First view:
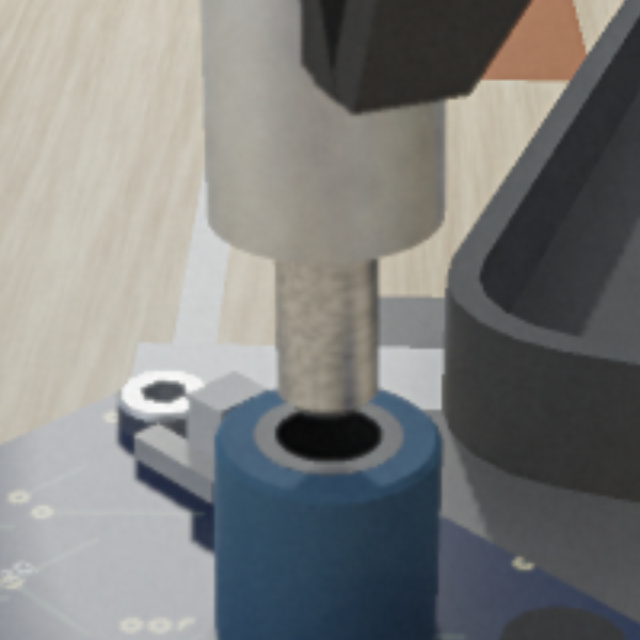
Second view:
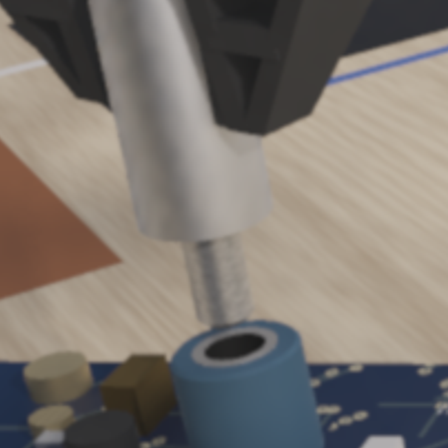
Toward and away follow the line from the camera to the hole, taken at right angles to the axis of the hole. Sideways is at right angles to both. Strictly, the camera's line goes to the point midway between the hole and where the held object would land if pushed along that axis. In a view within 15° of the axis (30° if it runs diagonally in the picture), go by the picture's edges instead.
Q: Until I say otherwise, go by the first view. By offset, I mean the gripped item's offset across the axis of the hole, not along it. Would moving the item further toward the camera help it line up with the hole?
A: No
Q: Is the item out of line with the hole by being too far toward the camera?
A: Yes
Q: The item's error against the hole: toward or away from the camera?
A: Toward
